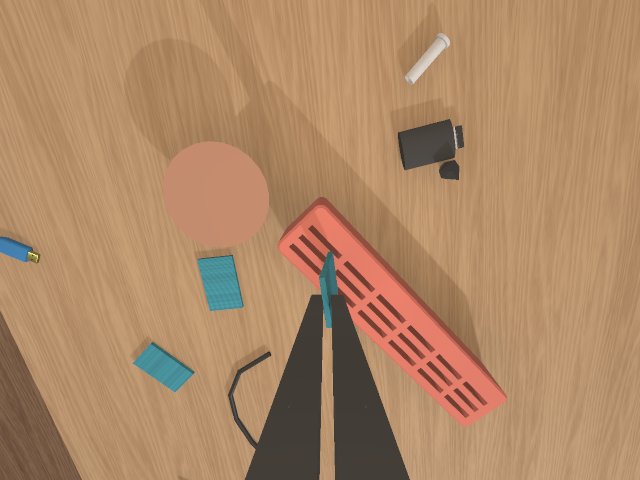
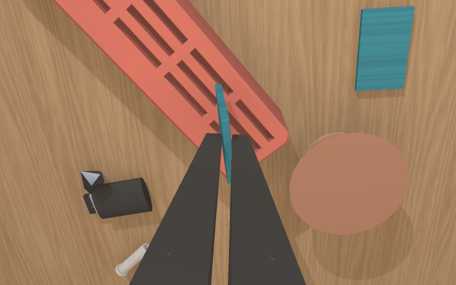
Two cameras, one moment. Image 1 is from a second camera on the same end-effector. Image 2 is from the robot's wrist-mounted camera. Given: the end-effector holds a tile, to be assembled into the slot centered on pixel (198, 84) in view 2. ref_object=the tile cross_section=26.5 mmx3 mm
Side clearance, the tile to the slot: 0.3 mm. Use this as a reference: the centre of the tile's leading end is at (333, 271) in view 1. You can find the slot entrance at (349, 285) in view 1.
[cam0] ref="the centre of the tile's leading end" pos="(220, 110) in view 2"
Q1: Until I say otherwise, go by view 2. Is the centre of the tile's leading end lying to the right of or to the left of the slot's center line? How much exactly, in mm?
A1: Right, 12.8 mm

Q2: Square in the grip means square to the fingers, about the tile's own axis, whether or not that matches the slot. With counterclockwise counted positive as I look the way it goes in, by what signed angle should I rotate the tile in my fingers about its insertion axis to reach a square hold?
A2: -8°

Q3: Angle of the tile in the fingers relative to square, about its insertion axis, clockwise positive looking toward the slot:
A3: -8°

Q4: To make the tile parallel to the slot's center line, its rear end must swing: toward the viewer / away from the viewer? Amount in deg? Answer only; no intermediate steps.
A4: 0°

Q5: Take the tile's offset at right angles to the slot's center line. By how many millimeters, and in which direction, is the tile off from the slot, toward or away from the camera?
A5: 9.1 mm away from the camera

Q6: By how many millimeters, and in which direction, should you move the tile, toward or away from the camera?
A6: 9.1 mm toward the camera

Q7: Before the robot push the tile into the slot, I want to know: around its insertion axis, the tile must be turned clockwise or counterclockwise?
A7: Counterclockwise

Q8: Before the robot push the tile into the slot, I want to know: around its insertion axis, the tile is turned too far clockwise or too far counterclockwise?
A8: Too far clockwise
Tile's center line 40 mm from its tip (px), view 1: (326, 300)
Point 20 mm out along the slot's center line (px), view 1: (352, 299)
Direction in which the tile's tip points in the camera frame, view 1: [0.10, -0.26, 0.96]
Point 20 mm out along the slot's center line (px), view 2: (194, 96)
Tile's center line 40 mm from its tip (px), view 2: (227, 148)
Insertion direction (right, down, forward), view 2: [0.02, -0.41, 0.91]
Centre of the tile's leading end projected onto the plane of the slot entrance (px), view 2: (221, 107)
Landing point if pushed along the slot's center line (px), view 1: (333, 269)

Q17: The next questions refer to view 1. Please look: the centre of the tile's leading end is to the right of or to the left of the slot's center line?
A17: Left

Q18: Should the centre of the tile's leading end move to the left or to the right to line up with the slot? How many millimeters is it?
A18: Right, 9.6 mm

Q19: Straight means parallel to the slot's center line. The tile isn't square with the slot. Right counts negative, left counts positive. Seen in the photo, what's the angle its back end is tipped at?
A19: 6°

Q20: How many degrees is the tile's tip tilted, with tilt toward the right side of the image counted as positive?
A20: 6°
